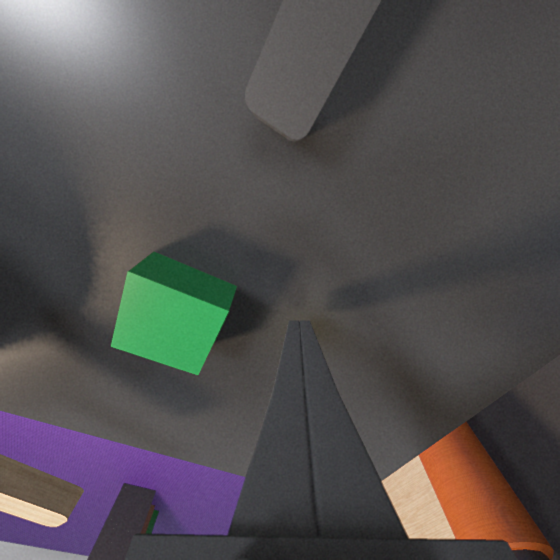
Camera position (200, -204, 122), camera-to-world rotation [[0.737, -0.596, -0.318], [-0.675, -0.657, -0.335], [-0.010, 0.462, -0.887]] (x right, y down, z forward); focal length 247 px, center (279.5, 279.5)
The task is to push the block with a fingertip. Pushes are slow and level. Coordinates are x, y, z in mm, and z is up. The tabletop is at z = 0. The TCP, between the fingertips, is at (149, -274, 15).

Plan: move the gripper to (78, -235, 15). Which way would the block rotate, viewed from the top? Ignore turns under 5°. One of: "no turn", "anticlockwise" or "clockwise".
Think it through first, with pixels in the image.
The push goes from (298, 328) to (163, 354).
In the image, it goes mostly left.
The center of mass is at (176, 315).
The push's line passes below the center of mass.
Pushing left, below the center of mass, turns it clockwise.
Answer: clockwise

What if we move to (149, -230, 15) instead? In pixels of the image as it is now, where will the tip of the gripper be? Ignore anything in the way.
(240, 275)
